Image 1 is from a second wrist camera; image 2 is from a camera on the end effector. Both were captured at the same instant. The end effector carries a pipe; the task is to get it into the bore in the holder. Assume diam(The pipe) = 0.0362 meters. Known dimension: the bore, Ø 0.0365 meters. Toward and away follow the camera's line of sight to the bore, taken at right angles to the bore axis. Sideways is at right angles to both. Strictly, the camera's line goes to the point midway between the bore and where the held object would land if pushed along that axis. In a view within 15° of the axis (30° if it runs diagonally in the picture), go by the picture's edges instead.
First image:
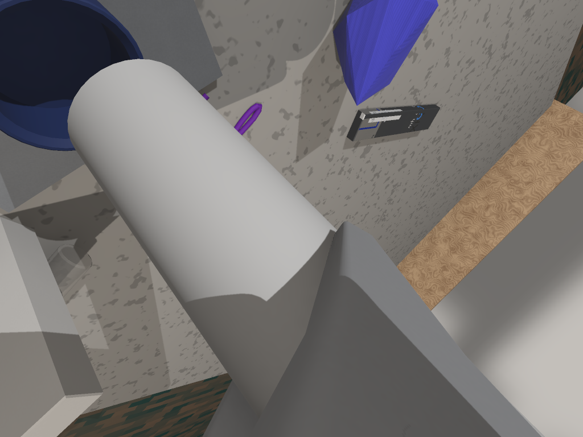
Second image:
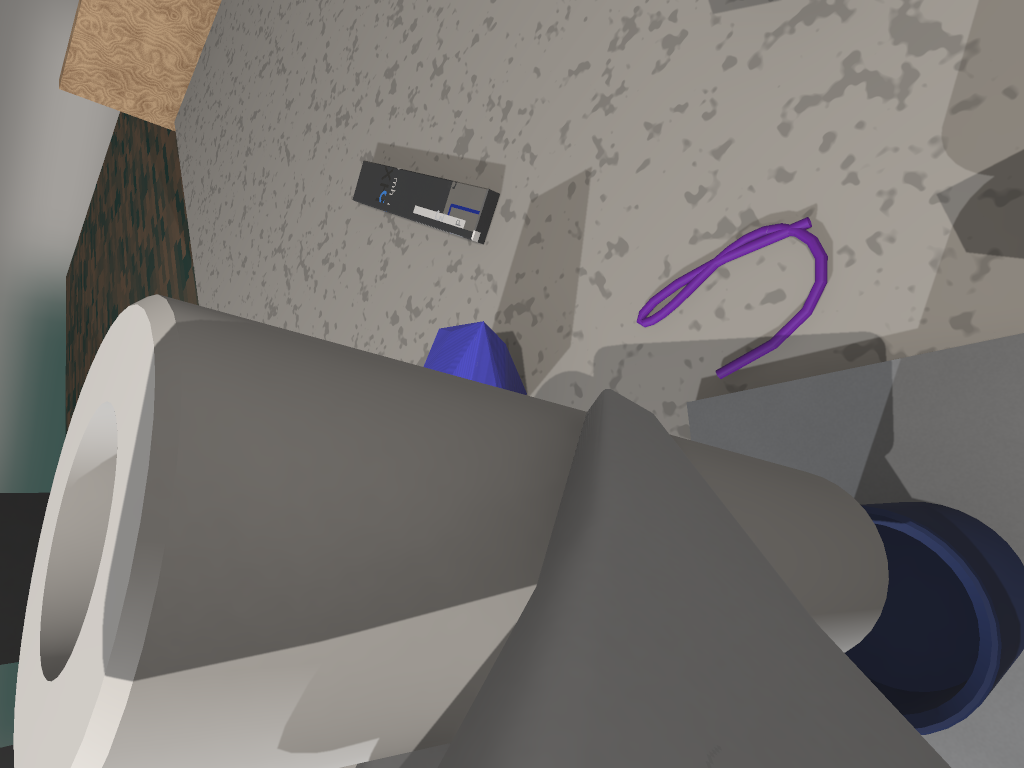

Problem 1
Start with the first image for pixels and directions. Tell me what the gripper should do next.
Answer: Swing the pipe's back end 5 degrees toward the top of the picture, pivoting on its leading end. Move the pipe 10.5 mm to the left and 9.6 mm toward the top of the picture. Then slide it straight in.
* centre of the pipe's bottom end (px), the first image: (137, 120)
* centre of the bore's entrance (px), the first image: (69, 83)
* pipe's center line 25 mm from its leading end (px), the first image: (183, 175)
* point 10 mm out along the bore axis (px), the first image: (81, 100)
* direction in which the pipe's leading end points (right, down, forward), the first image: [-0.64, -0.67, 0.38]
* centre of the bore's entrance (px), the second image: (863, 616)
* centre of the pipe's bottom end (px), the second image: (785, 561)
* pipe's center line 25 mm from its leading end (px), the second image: (721, 559)
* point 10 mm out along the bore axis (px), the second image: (846, 623)
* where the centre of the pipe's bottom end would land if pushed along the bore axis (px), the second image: (809, 556)
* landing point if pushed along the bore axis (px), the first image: (120, 99)
